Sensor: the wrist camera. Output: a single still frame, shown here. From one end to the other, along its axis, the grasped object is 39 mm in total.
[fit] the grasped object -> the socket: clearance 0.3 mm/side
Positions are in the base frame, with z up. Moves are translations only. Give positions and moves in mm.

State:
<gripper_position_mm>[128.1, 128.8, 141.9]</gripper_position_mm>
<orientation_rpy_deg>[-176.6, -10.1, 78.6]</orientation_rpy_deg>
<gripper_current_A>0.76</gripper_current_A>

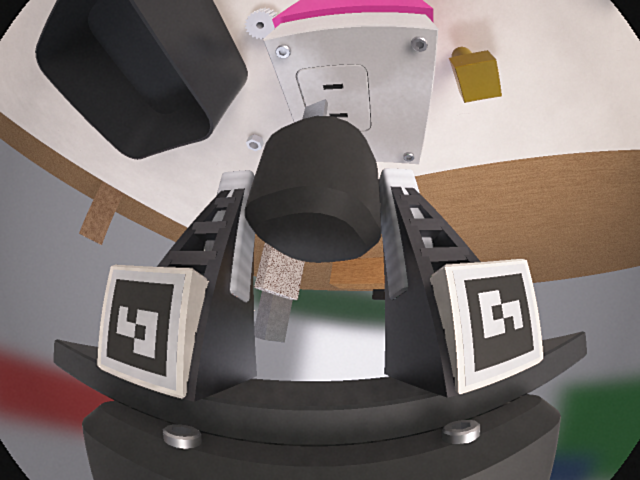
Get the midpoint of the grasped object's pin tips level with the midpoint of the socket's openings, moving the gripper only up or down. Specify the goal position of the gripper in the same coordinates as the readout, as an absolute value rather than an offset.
[128.1, 128.8, 124.9]
